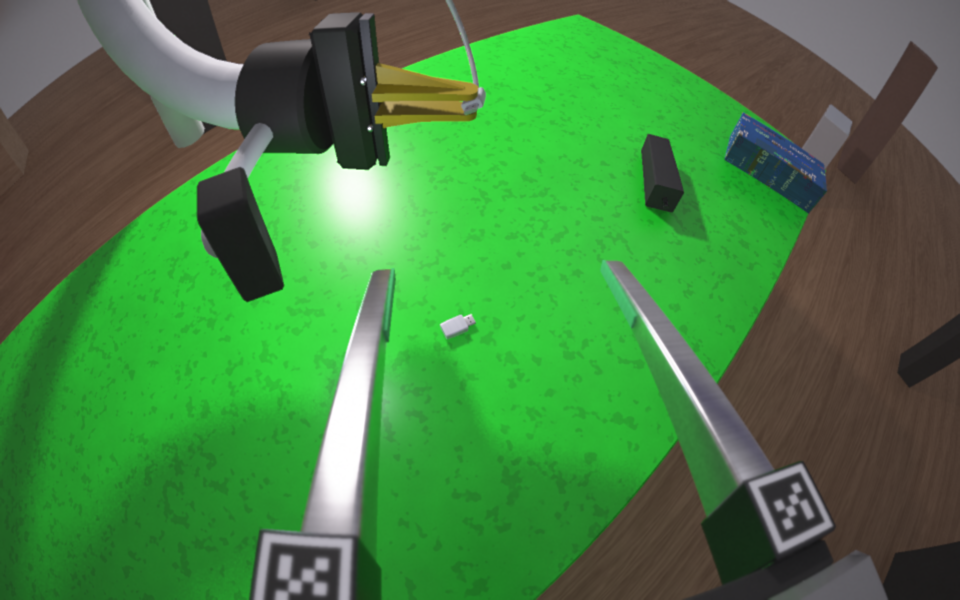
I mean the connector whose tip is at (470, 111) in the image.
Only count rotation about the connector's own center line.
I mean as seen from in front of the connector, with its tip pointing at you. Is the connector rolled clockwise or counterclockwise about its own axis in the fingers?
counterclockwise
